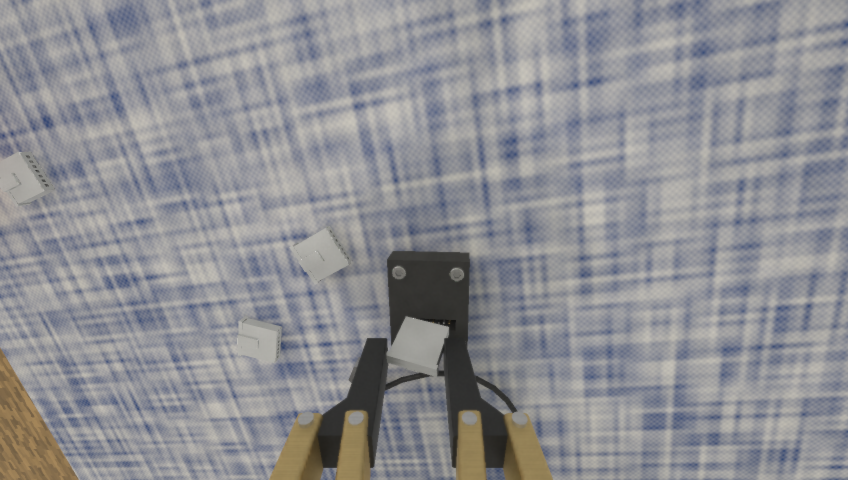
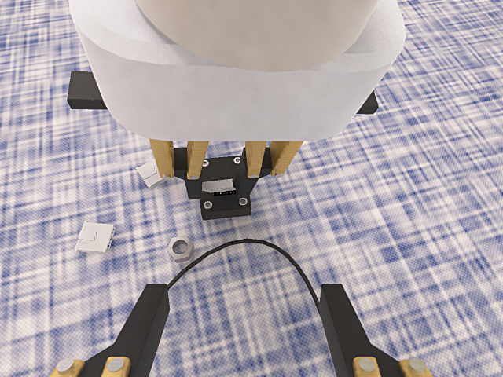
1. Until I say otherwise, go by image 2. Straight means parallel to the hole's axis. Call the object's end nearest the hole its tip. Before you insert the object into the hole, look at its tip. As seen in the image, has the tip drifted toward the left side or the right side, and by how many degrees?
The right side, 12 degrees
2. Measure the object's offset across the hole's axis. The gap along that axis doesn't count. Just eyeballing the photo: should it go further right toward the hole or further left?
It should go further right.
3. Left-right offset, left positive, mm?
2 mm
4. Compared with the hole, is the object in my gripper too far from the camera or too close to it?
It's too far from the camera.
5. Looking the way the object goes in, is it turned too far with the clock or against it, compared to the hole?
With it
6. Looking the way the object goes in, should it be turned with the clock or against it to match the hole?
Against it
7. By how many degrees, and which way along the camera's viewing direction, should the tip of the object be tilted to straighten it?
22° toward the camera
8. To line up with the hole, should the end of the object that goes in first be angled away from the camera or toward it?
toward
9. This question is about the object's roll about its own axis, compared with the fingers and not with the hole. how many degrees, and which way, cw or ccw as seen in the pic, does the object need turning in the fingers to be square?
3° cw
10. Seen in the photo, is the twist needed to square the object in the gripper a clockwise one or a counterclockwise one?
It's a clockwise twist.
